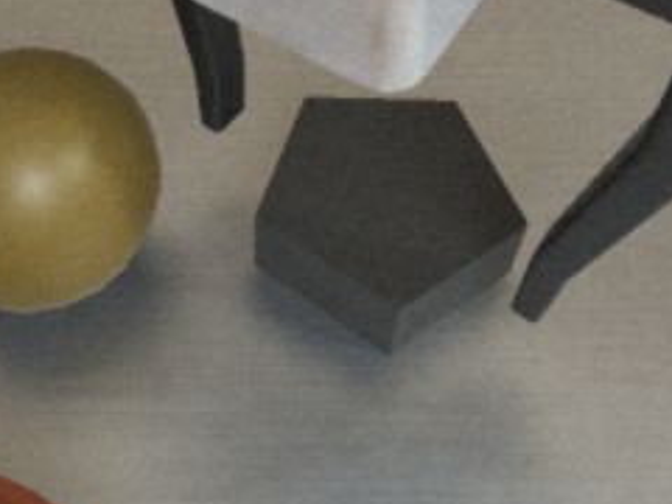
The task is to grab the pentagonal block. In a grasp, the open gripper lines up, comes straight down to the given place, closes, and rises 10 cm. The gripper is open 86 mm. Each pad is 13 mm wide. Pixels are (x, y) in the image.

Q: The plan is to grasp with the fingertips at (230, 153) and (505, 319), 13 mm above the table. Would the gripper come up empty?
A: No
